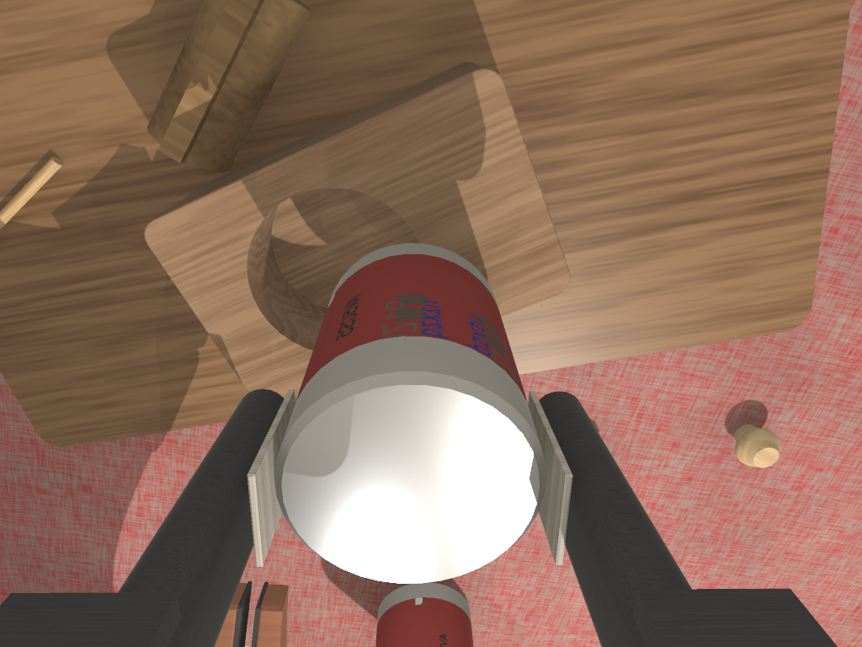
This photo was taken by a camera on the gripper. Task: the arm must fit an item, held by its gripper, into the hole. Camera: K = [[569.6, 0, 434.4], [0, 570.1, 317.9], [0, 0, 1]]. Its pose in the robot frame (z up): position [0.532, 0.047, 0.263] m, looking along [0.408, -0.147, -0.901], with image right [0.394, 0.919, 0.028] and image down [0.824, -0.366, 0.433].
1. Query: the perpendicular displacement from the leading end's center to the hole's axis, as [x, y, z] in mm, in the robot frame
[-24.9, -19.4, 0.0]

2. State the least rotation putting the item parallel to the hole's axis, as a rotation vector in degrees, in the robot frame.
[0, 0, 0]

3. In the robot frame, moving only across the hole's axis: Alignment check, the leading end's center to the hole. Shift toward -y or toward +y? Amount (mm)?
-y, 19.4 mm

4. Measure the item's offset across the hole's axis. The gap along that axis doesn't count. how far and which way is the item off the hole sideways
30.0 mm right

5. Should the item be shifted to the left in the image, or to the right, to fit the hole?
It should be shifted to the left.

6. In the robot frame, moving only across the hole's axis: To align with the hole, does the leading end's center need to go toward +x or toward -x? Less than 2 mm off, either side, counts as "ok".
-x

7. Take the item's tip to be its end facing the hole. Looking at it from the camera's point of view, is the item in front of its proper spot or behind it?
behind

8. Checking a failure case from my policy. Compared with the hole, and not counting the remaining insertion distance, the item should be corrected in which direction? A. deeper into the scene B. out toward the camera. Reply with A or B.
B
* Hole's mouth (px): [337, 277]
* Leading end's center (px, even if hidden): [413, 322]
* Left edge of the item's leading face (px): [334, 310]
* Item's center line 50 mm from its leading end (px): [412, 398]
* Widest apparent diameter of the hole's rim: 181 px
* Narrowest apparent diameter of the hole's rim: 164 px
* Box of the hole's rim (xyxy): [247, 188, 426, 355]
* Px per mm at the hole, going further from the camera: 2.5
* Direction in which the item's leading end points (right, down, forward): [-0.03, -0.43, 0.90]
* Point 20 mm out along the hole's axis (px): [330, 299]
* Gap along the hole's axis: 7.6 mm
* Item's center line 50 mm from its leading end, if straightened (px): [412, 398]
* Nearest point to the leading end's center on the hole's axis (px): [335, 285]
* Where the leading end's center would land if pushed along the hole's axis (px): [413, 313]
